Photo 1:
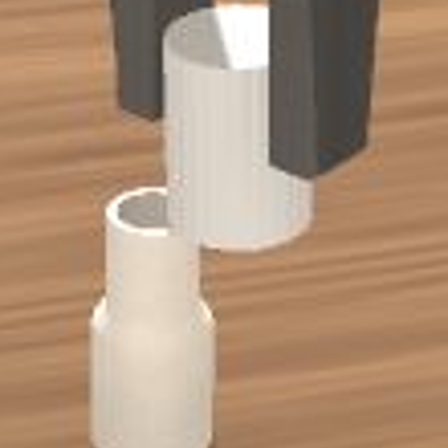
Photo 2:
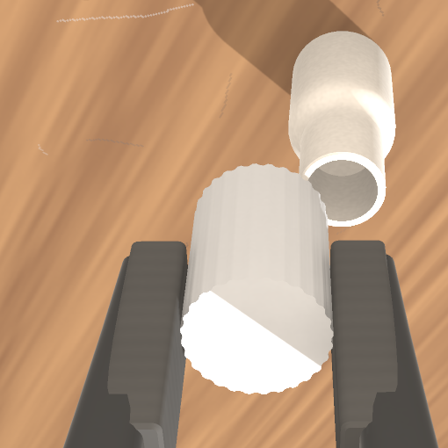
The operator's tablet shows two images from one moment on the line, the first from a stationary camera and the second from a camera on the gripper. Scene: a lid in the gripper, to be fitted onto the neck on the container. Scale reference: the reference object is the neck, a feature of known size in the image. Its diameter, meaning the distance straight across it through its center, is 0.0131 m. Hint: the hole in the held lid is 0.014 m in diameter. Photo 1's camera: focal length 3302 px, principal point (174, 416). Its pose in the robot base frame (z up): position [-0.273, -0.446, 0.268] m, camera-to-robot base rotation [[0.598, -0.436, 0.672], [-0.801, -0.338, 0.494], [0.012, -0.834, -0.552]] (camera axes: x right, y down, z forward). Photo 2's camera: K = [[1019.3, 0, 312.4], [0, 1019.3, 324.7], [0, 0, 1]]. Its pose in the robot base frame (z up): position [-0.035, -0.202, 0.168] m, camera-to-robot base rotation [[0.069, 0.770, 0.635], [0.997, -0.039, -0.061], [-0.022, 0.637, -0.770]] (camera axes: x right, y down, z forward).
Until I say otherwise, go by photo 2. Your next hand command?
Swing the lid's back end 2.4° left, pivoting on its leading end. Move the lid 11.8 mm right and 4.8 mm towards the camera. Then guide it straight on.
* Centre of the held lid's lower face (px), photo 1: (239, 215)
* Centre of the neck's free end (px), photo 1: (153, 211)
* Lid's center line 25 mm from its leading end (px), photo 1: (238, 51)
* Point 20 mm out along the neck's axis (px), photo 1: (155, 83)
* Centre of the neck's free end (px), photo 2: (341, 191)
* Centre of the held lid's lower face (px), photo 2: (261, 221)
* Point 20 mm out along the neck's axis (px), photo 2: (341, 271)
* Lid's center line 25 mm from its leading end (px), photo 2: (257, 327)
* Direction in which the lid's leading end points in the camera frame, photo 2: [-0.02, -0.64, 0.77]
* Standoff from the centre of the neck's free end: 2.1 mm
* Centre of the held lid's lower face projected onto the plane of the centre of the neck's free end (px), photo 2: (262, 213)
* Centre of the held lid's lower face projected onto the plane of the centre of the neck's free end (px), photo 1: (239, 229)
